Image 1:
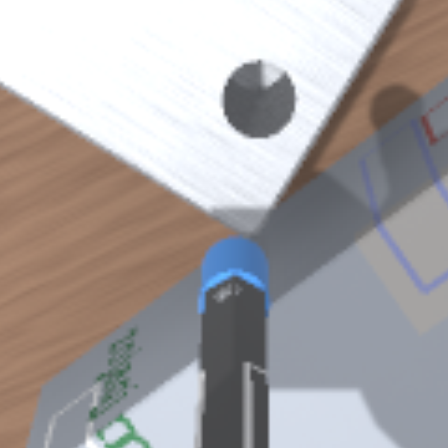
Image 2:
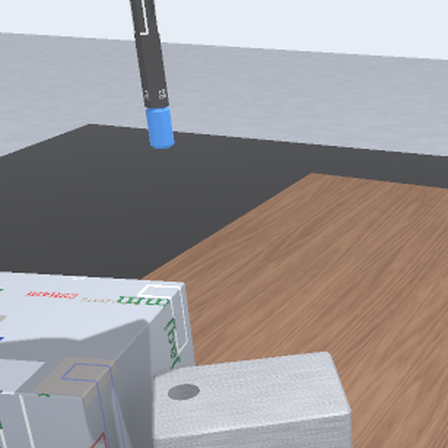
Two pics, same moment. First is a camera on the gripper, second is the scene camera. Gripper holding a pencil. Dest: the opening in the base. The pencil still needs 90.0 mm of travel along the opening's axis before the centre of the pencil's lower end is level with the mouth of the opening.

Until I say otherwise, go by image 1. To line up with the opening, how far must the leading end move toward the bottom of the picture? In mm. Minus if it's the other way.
1.2

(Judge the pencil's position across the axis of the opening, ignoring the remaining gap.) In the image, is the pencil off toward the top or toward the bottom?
Top

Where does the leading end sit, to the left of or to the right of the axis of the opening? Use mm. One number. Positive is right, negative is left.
-4.0

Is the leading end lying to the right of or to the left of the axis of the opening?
Left

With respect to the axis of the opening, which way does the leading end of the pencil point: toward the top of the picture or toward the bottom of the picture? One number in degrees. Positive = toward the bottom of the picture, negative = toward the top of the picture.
-2

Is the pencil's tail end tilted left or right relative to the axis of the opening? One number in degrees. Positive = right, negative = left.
-1
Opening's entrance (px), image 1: (259, 100)
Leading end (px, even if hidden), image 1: (235, 267)
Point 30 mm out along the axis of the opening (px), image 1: (262, 146)
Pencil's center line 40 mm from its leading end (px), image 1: (232, 417)
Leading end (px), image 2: (162, 146)
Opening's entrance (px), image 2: (183, 391)
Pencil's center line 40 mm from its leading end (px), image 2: (143, 13)
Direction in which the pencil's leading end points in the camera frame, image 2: [0.01, 0.90, 0.44]
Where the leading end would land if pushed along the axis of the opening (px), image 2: (194, 389)
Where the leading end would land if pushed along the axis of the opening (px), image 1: (233, 92)
